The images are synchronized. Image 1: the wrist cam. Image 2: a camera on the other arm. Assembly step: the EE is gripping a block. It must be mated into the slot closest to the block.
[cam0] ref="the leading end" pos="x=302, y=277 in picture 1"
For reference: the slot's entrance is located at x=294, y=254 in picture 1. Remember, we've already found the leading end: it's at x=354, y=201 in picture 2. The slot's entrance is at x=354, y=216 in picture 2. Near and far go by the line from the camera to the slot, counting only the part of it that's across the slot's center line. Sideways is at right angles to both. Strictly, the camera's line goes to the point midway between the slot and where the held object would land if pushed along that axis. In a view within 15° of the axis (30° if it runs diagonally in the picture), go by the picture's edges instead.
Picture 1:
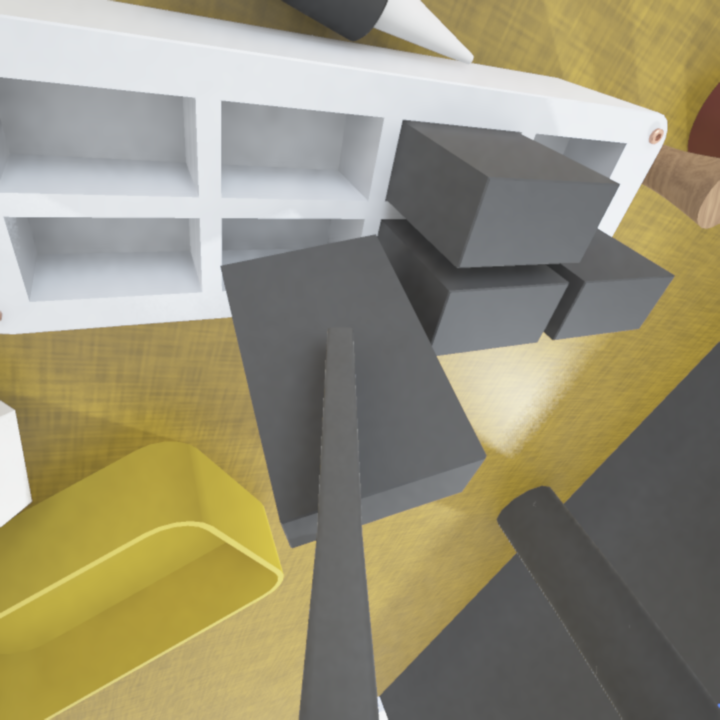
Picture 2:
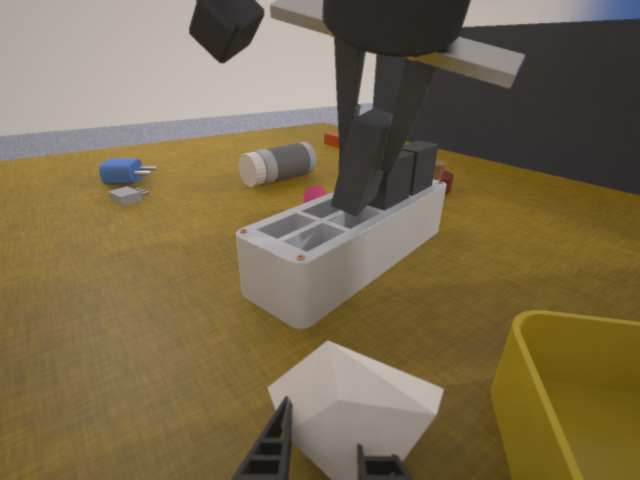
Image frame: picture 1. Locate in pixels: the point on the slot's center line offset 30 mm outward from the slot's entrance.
x=338, y=330
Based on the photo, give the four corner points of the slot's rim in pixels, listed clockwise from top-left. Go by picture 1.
x=221, y=218, x=364, y=218, x=352, y=284, x=221, y=291
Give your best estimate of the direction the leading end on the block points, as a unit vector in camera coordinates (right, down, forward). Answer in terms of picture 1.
[-0.32, -0.80, 0.51]
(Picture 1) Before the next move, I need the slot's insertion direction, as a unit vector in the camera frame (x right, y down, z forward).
[-0.38, -0.63, 0.67]
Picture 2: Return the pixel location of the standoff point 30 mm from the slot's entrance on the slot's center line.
x=357, y=170
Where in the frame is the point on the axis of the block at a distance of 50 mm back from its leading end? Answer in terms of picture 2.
x=376, y=121
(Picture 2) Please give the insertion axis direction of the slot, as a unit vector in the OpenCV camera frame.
[-0.01, 0.89, 0.46]
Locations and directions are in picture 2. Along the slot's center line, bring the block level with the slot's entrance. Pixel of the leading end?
x=353, y=217
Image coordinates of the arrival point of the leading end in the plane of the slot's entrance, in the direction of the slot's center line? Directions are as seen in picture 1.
x=289, y=254
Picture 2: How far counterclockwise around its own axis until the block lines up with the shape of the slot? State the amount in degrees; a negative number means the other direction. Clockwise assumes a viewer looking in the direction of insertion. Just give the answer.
-14
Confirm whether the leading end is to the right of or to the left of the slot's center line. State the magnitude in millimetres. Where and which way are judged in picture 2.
Left, 0.9 mm
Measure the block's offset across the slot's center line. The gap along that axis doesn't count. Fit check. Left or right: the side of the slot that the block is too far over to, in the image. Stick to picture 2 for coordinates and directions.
Left
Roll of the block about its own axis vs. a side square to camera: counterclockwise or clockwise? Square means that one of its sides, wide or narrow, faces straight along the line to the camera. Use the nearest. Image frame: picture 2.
Clockwise
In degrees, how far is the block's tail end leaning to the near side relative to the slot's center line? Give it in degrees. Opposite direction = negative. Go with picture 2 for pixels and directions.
9
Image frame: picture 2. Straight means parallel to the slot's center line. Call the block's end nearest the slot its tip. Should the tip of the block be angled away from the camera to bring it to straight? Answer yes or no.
no
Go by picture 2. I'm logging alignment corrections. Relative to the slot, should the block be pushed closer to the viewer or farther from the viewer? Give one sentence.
It should be pushed farther from the viewer.
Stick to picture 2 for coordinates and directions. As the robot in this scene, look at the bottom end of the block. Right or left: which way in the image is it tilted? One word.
left
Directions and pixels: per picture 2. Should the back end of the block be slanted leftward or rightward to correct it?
It should be slanted leftward.
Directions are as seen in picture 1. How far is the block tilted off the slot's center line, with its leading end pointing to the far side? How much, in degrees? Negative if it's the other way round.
-12
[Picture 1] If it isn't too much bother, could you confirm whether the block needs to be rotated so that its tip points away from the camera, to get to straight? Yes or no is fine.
Yes
